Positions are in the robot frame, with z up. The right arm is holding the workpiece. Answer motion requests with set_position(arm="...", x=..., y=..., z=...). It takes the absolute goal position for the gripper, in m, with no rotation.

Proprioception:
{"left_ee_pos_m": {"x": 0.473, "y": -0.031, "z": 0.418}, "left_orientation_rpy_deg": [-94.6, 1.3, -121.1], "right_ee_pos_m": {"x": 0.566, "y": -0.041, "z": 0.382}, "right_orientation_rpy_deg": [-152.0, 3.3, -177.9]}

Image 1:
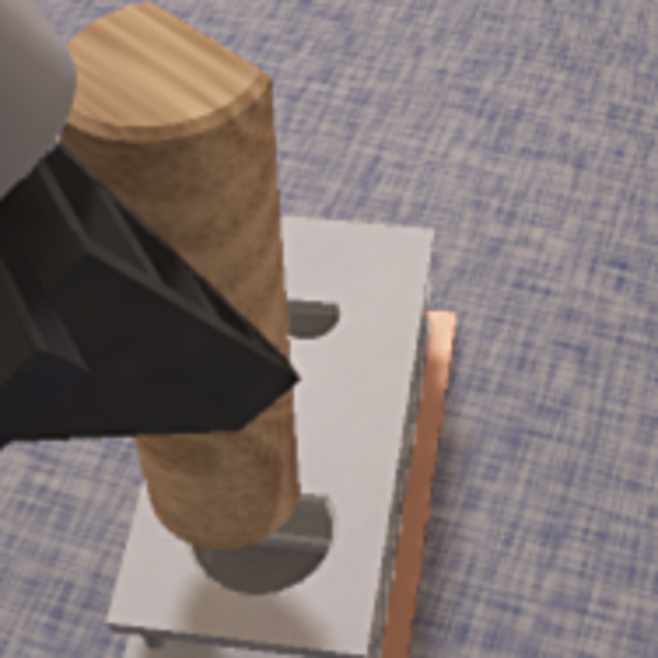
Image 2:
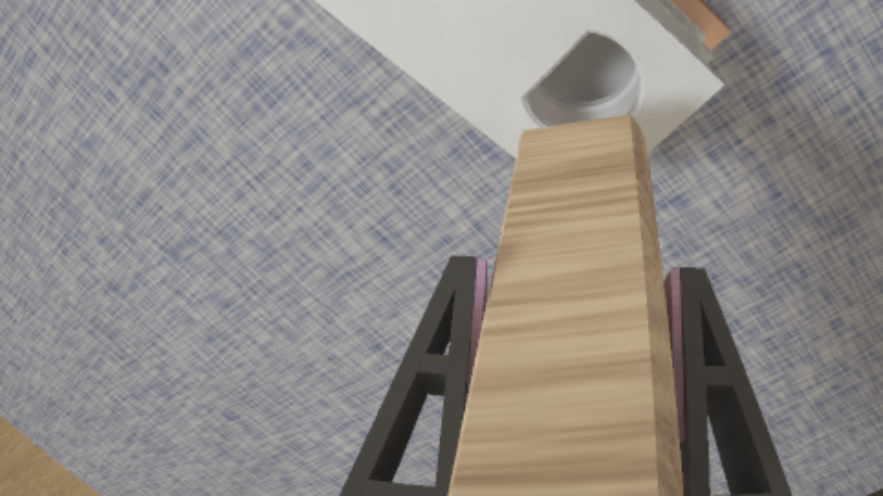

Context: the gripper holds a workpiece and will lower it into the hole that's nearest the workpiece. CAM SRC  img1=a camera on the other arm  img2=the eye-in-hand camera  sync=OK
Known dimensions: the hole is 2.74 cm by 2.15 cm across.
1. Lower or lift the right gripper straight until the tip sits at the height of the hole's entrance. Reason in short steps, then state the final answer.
Now at {"x": 0.566, "y": -0.041, "z": 0.382}
Move by {"x": 0.000, "y": 0.000, "z": -0.021}
x: 0.566 + 0.000 = 0.566
y: -0.041 + 0.000 = -0.041
z: 0.382 - 0.021 = 0.361
So: set_position(arm="right", x=0.566, y=-0.041, z=0.361)

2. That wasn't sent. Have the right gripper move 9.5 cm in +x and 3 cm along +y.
set_position(arm="right", x=0.661, y=-0.011, z=0.382)

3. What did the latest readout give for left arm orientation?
[-94.6, 1.3, -121.1]
